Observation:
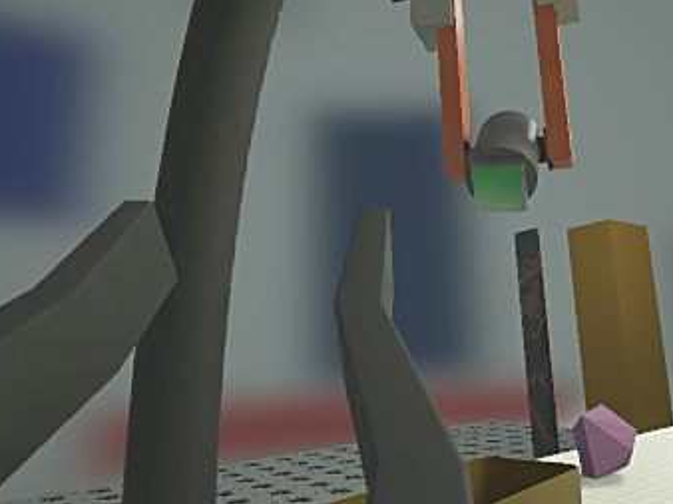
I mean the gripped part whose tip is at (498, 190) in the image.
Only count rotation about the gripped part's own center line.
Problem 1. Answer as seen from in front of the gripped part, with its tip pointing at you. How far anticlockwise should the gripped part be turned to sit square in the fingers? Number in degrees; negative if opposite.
5
